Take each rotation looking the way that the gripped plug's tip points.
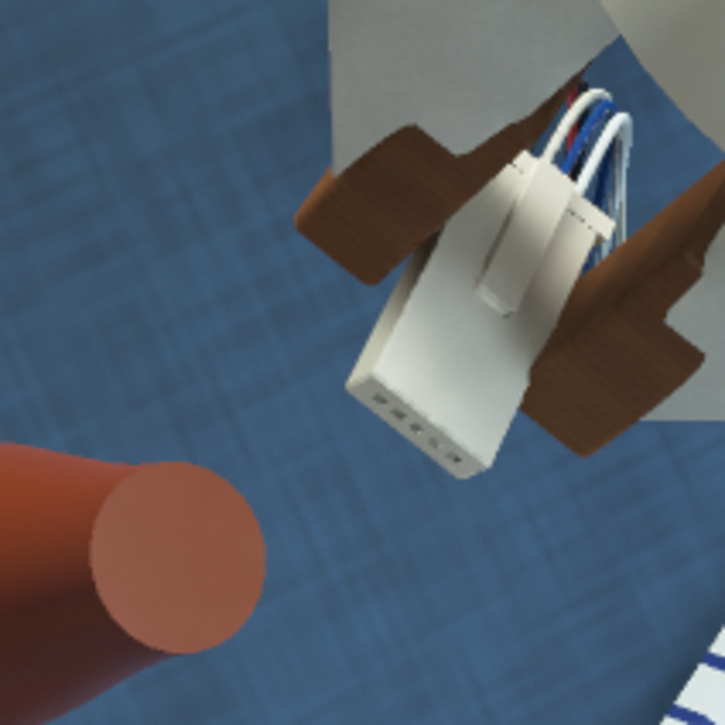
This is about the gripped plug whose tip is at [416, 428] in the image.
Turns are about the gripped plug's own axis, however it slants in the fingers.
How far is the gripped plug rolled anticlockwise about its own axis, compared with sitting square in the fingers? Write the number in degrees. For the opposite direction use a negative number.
+8
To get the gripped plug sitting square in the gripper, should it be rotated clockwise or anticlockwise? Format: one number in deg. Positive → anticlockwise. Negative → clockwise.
-8
